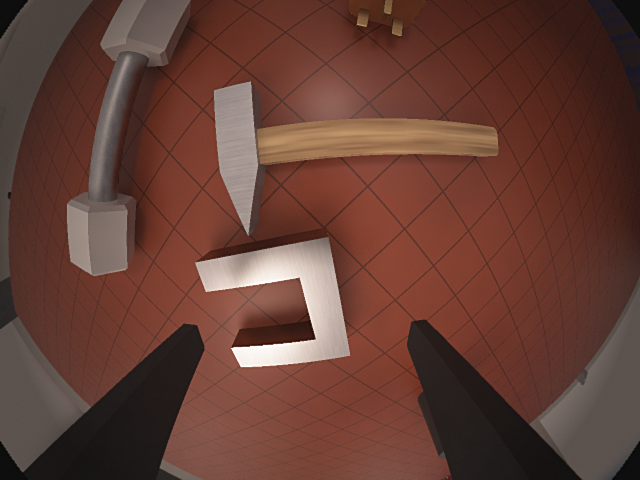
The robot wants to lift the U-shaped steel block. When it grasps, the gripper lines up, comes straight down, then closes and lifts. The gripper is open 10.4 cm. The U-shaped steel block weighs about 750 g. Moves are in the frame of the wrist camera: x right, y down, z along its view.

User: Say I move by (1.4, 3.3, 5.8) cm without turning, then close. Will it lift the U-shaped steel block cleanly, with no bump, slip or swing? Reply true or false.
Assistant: false

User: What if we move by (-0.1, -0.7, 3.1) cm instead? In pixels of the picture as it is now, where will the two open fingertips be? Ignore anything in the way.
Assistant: (220, 306) and (389, 303)

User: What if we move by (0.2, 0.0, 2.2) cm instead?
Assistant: (220, 322) and (398, 318)

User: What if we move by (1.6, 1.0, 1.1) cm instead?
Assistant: (238, 348) and (427, 338)

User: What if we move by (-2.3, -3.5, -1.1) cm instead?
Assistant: (146, 269) and (369, 266)
